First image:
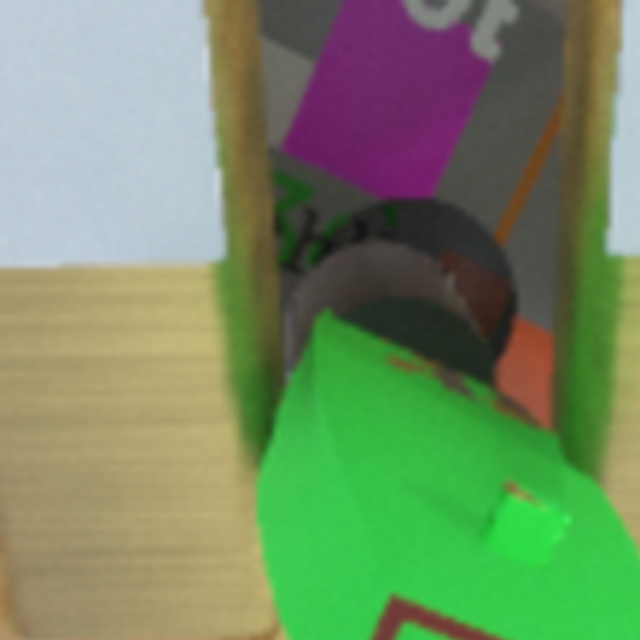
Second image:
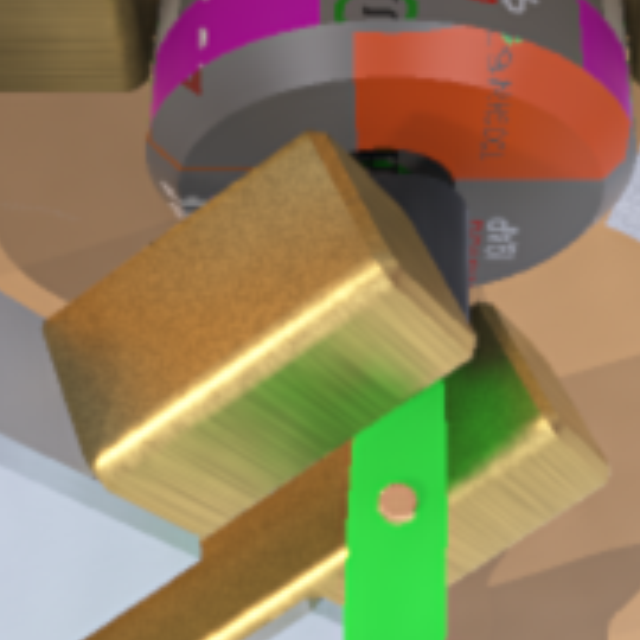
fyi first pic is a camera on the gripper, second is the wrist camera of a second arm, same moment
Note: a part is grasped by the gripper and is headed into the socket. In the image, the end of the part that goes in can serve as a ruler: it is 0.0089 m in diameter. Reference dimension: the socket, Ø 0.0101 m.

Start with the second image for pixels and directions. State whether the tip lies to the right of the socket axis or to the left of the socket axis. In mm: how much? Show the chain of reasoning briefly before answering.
Tip at [406, 210], socket at [383, 187]
Gap along the axis ≈ 1.3 mm
Pushed straight in, it lands at [406, 194]
Its miss has a component of 23.1 px right
Scale that way ≈ 14.17 px/mm
Offset = 23.1 / 14.17 = 1.6 mm
Answer: right, 1.6 mm
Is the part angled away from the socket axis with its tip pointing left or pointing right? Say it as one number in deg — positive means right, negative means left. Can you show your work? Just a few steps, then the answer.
Tip at [406, 210]
30 mm back along its center line: [395, 620]
If it were straight, that would be at [408, 636]
The difference has a component of 13.6 px left
At about 16.69 px/mm, that's 13.6 / 16.69 = 0.8 mm
Its rear end leans asin(0.8 / 30) = 2° that way, so its tip points right
Answer: 2
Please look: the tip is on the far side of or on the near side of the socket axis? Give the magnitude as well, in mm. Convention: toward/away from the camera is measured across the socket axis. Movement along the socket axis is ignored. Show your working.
The second image: tip at [406, 210], socket at [383, 187]
The first image: tip at [376, 334], socket at [411, 306]
Let g be the gap along the axis, d the offset away from the second image's camera, and s the offset to the right in the second image
s ≈ 1.6 mm
In the second image it looks 1.6 mm out along the axis: 0.86 g + 0.52 d = 1.6
In the first image it looks -1.7 mm across the axis (right is positive): -0.9 d - 0.43 s = -1.7
Solving: g = 1.2 mm, d = 1.1 mm
Answer: far side, 1.1 mm
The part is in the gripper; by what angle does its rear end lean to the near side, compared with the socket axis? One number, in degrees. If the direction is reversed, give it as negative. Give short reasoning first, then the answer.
Tip at [406, 210]
30 mm back along its center line: [395, 620]
If it were straight, that would be at [408, 636]
The difference has a component of 13.1 px to the near side
At about 4.09 px/mm, that's 13.1 / 4.09 = 3.2 mm
Its rear end leans asin(3.2 / 30) = 6° that way, so its tip points to the far side
Answer: 6
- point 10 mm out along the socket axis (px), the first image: [411, 362]
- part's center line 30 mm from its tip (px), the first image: [455, 563]
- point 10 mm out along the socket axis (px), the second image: [382, 315]
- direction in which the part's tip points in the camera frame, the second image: [0.03, -0.83, 0.55]
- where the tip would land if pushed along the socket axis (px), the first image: [376, 327]
